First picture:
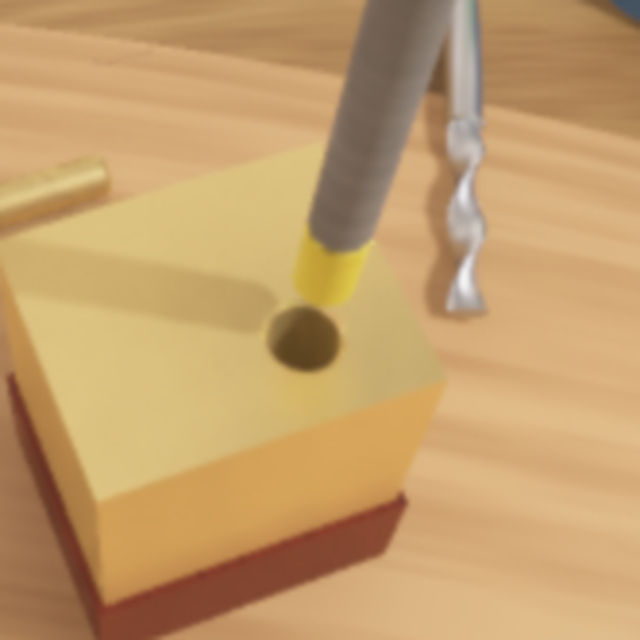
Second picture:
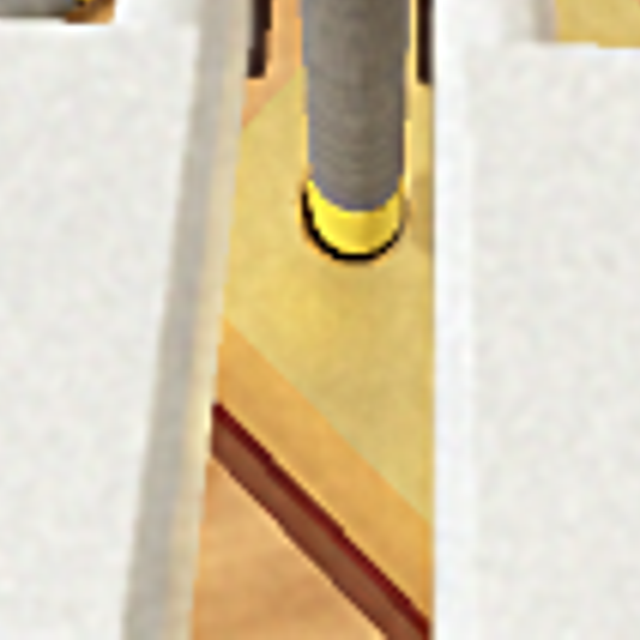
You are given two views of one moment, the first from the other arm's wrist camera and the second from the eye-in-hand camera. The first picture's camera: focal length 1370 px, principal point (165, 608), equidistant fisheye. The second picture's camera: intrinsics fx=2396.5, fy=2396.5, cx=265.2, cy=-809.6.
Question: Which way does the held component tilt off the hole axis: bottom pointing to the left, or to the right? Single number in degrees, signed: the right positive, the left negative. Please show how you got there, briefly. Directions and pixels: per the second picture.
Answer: Bottom at (357, 208)
50 mm back along its center line: (355, 15)
If it were straight, that would be at (387, 18)
The difference has a component of 32.4 px to the left
At about 13.9 px/mm, that's 32.4 / 13.9 = 2.3 mm
Its back end leans asin(2.3 / 50) = 3° that way, so its bottom points to the right
So: 3
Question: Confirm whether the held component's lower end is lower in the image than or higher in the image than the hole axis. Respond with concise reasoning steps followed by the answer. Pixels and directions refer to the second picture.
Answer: Bottom at (357, 208), hole at (354, 205)
Gap along the axis ≈ 9.1 mm
Pushed straight in, it lands at (352, 235)
Its miss has a component of 30.9 px toward the bottom of the picture
Scale that way ≈ 11.49 px/mm
Offset = 30.9 / 11.49 = 2.7 mm
So: Lower
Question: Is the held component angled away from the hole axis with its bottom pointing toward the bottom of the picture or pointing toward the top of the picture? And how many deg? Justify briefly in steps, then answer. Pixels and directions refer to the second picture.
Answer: Bottom at (357, 208)
50 mm back along its center line: (355, 15)
If it were straight, that would be at (387, 18)
The difference has a component of 3.4 px toward the top of the picture
At about 13.95 px/mm, that's 3.4 / 13.95 = 0.2 mm
Its back end leans asin(0.2 / 50) = 0° that way
So: 0°
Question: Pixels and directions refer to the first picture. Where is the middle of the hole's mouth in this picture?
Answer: (304, 335)
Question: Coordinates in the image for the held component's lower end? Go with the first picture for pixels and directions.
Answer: (322, 283)
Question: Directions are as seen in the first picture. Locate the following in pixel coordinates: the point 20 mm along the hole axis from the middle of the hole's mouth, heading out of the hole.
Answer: (322, 250)
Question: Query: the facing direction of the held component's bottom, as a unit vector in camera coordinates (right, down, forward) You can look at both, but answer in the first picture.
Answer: [-0.06, 0.29, 0.96]
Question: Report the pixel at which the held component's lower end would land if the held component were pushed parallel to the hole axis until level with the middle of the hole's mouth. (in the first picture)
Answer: (314, 320)
